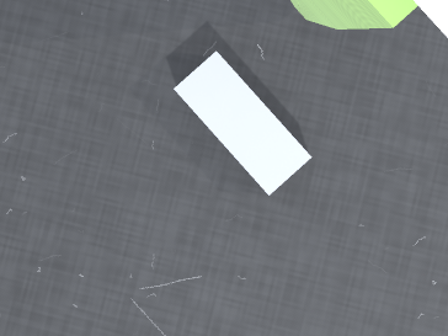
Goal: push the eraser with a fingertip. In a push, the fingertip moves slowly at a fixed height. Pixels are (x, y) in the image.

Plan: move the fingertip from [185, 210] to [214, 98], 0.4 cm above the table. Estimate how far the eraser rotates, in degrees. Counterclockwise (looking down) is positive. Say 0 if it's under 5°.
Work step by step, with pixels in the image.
In the image, it goes mostly up.
The center of mass is at [243, 123].
The push's line passes left of the center of mass.
Pushing up, left of the center of mass, turns it clockwise.
Answer: -29
